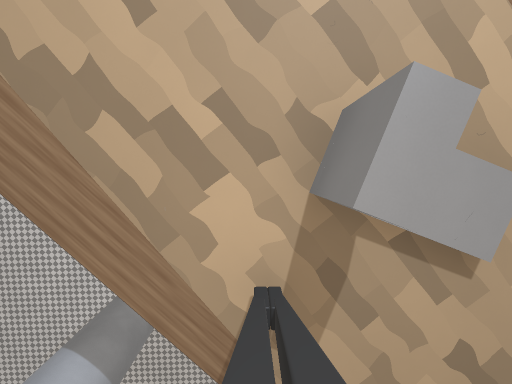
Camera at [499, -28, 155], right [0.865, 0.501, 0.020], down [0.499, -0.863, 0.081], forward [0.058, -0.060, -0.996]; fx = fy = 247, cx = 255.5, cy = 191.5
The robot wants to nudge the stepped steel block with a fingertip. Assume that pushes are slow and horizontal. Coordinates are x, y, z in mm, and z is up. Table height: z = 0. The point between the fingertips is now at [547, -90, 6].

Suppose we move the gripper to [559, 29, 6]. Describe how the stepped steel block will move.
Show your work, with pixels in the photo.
The push goes from [267, 296] to [384, 139].
In the photo, it goes mostly up.
The center of mass is at [397, 171]. Projected to the push's height, it's at [380, 171].
The push's line passes left of the center of mass.
Pushing up, left of the center of mass, turns it clockwise.
Answer: It slides, and turns clockwise by about 20° (seen from above).

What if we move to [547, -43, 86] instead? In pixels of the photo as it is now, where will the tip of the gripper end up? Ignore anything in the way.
[368, 297]

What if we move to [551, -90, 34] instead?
[277, 327]
